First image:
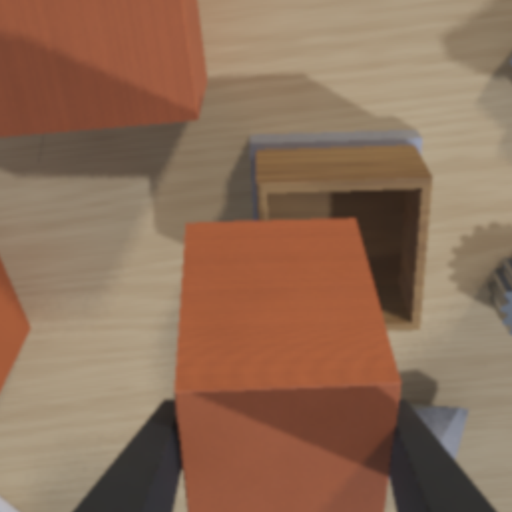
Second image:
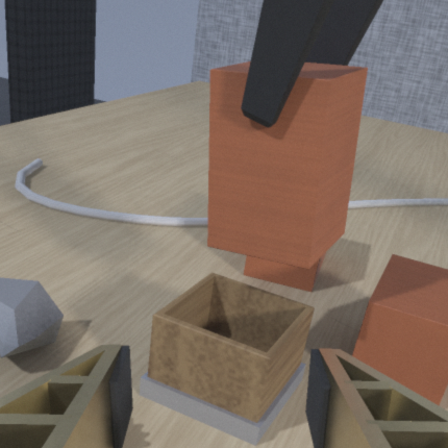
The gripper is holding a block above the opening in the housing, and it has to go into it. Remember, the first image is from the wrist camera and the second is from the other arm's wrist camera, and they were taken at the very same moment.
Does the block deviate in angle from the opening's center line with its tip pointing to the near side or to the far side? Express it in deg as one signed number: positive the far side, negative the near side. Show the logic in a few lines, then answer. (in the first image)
Tip at x=271, y=291
50 mm back along its center line: x=286, y=455
If it were straight, that would be at x=275, y=432
The difference has a component of 25.4 px to the far side
At about 4.69 px/mm, that's 25.4 / 4.69 = 5.4 mm
Its back end leans asin(5.4 / 50) = 6° that way, so its tip points to the near side
Answer: -6

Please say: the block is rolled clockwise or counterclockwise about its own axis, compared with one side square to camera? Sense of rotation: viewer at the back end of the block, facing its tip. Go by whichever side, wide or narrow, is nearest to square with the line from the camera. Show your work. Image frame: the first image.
Across its tip, its midline runs from x=191, y=293 to x=350, y=288
Square to the camera, that would run from x=192, y=298 to x=350, y=283
So it's rolled about 4° clockwise
Answer: Clockwise

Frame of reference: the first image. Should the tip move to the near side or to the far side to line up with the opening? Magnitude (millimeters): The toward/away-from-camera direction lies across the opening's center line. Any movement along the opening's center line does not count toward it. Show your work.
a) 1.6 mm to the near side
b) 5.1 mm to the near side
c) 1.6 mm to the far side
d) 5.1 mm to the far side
The first image: tip at x=271, y=291, opening at x=343, y=261
The second image: tip at x=278, y=240, opening at x=237, y=310
Let g be the gap along the axis, d the offset away from the first image's camera, and s the offset to the right in the first image
s ≈ -17.3 mm
In the first image it looks 2.9 mm out along the axis: 0.44 g + 0.89 d + 0.09 s = 2.9
In the second image it looks 25.4 mm out along the axis: 0.88 g + 0.12 d - 0.46 s = 25.4
Solving: g = 20.5 mm, d = -5.1 mm
Answer: d

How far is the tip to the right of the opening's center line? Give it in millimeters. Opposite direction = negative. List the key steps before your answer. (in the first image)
Tip at x=271, y=291, opening at x=343, y=261
Gap along the axis ≈ 20.5 mm
Pushed straight in, it lands at x=270, y=251
Its miss has a component of 71.2 px left
Scale that way ≈ 4.12 px/mm
Offset = 71.2 / 4.12 = 17.3 mm
Answer: -17.3
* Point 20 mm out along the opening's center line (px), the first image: x=351, y=300
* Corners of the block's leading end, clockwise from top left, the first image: x=185, y=222, x=355, y=217, x=346, y=351, x=196, y=356
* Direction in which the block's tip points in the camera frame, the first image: [-0.07, -0.62, 0.78]
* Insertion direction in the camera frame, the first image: [-0.03, -0.54, 0.84]
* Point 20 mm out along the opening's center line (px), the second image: x=247, y=255
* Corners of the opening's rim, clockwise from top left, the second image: x=163, y=313, x=214, y=275, x=306, y=307, x=266, y=352
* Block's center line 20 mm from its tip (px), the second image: x=282, y=180
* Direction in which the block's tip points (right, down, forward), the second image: [-0.02, 0.85, 0.52]
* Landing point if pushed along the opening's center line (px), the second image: x=267, y=294

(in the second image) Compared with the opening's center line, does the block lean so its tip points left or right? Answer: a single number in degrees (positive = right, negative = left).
6

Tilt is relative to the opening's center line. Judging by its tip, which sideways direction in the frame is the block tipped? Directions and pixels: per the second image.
Right
